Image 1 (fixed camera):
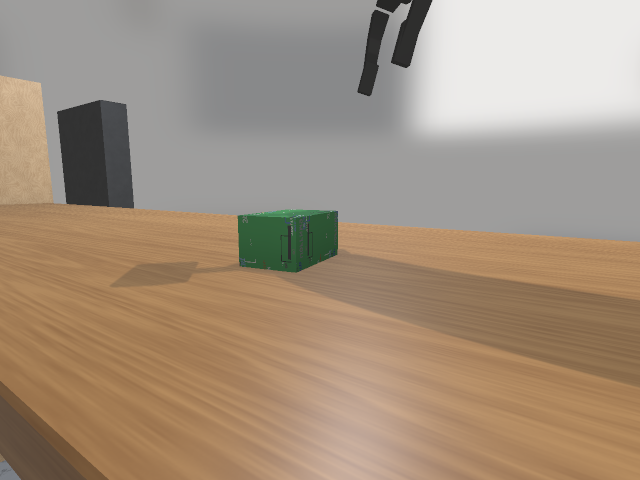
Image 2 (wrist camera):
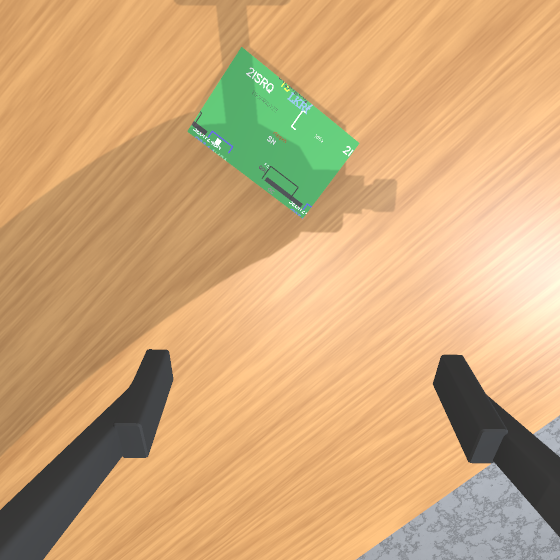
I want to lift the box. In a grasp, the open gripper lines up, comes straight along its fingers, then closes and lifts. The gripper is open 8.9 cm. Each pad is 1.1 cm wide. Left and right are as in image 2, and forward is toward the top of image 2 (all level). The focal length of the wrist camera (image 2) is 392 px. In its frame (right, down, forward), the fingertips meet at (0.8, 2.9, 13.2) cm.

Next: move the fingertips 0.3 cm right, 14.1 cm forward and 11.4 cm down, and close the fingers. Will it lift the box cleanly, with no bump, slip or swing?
No

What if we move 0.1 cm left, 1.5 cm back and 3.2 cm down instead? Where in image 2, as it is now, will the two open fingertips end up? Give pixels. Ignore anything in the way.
(191, 362) and (400, 366)

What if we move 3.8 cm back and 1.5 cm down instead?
(188, 433) and (411, 437)

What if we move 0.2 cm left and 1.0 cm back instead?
(169, 391) and (428, 396)

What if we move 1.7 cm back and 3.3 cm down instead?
(195, 363) and (401, 367)
